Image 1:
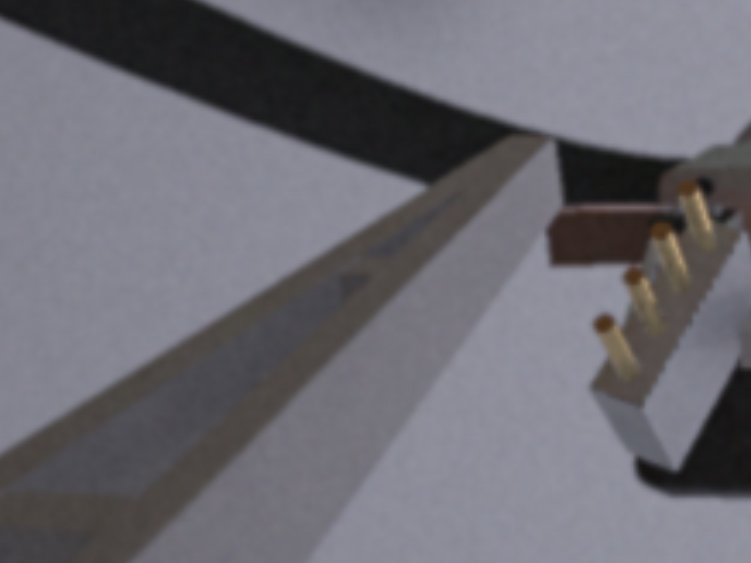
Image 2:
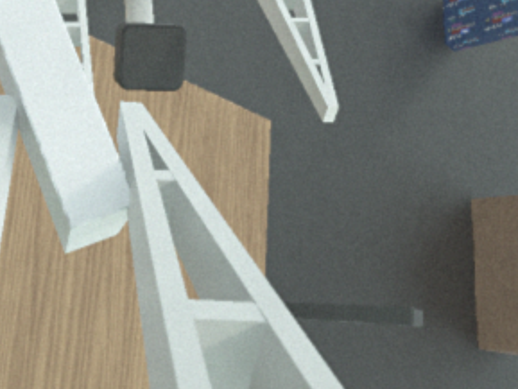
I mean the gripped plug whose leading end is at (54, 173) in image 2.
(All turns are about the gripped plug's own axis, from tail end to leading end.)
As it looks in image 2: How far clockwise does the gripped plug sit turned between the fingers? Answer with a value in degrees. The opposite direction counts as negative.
-23.1
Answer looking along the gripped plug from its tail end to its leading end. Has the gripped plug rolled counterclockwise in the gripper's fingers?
Yes
